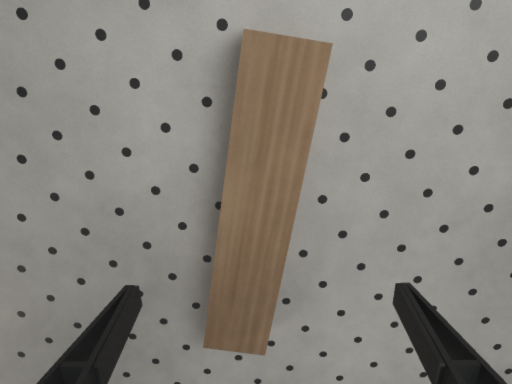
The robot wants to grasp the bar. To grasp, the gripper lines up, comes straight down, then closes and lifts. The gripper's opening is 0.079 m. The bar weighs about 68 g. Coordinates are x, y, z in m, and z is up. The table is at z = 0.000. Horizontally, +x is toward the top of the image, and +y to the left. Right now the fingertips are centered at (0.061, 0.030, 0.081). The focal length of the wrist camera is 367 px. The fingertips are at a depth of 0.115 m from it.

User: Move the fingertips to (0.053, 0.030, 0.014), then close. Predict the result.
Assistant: It's held firmly, and lifts cleanly.

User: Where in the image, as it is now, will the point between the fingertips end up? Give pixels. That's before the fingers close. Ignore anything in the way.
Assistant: (265, 219)

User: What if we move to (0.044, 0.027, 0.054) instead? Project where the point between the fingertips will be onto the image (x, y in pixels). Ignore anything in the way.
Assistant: (272, 283)

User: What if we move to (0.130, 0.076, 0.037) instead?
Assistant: (136, 52)

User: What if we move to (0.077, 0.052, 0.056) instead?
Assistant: (204, 212)

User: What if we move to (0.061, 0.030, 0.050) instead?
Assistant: (265, 242)
